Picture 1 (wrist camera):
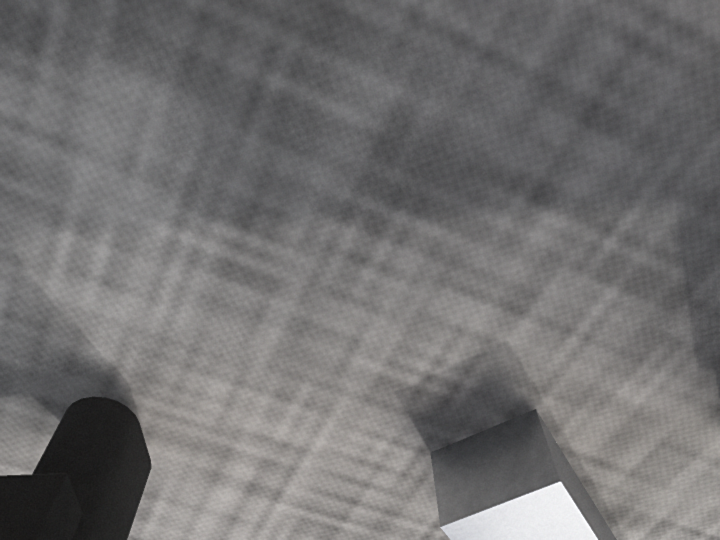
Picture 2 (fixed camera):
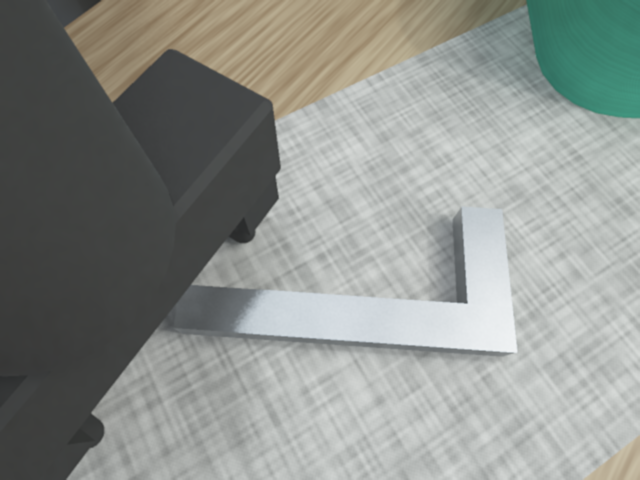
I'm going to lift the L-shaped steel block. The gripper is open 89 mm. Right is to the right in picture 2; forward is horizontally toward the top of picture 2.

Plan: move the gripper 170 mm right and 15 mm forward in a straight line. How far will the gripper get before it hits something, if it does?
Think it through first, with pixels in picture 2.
Path of the gripper's tip: (167, 319) to (554, 287)
Height above the table: 3 mm to 3 mm
After 94 mm, a finger hits the L-shaped steel block at (462, 207).
Answer: About 94 mm
